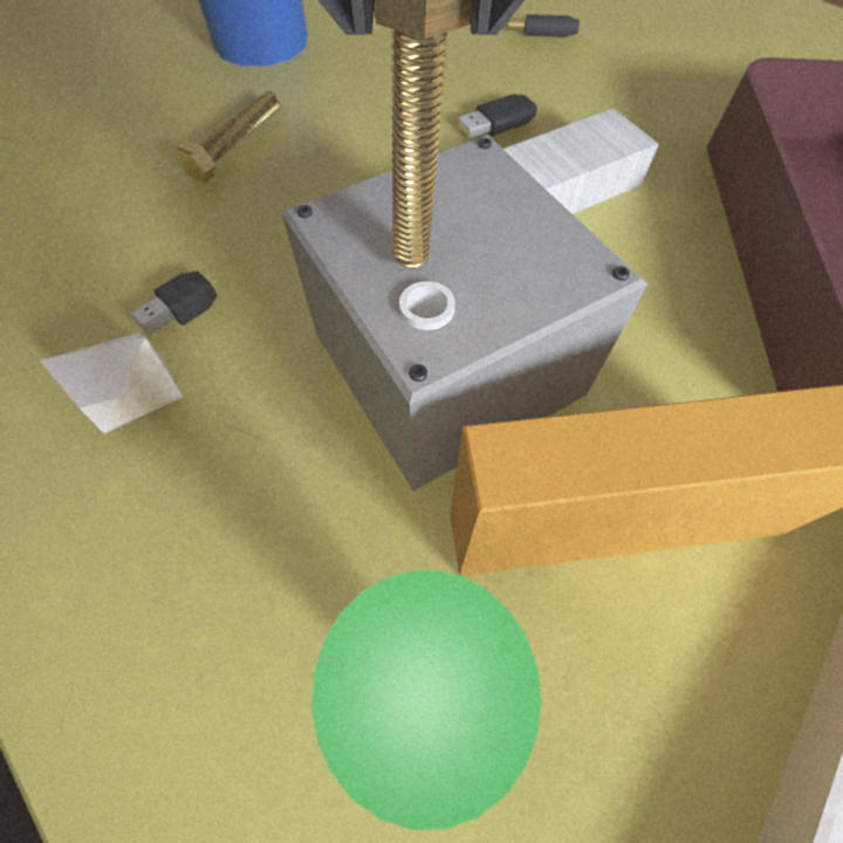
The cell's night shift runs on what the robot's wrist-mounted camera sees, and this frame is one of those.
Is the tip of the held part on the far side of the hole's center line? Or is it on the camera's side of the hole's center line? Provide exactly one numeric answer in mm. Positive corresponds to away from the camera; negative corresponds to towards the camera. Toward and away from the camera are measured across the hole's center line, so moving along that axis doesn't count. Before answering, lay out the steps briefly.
Tip at (410,255), hole at (427,302)
Gap along the axis ≈ 1.5 mm
Pushed straight in, it lands at (410,259)
Its miss has a component of 42.4 px away from the camera
Scale that way ≈ 2.87 px/mm
Offset = 42.4 / 2.87 = 14.8 mm
So: 14.8
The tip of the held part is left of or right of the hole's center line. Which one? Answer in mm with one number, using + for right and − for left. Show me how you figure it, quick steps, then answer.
Tip at (410,255), hole at (427,302)
Gap along the axis ≈ 1.5 mm
Pushed straight in, it lands at (410,259)
Its miss has a component of 16.2 px left
Scale that way ≈ 3.85 px/mm
Offset = 16.2 / 3.85 = 4.2 mm
So: -4.2
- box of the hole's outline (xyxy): [406, 286, 447, 318]
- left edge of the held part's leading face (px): (392,254)
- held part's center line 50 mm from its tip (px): (419,42)
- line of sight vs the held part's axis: 46 degrees
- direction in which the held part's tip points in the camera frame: [-0.05, 0.47, 0.88]
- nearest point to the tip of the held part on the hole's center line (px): (427,297)
